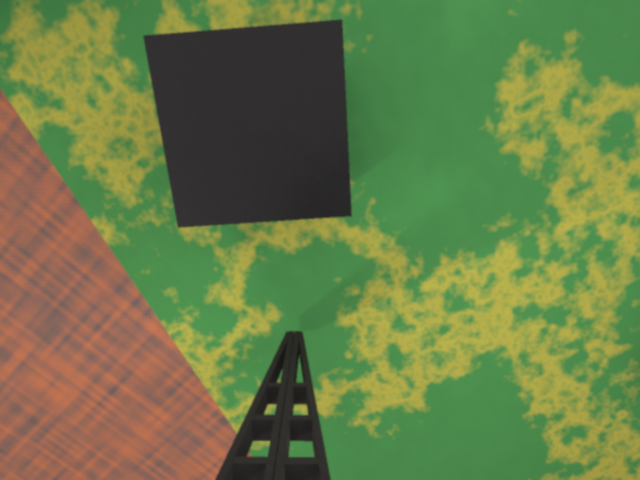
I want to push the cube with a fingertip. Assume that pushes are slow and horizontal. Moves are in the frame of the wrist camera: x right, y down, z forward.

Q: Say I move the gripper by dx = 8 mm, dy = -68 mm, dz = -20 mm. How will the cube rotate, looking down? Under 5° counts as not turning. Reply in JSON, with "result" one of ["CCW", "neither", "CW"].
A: {"result": "CCW"}
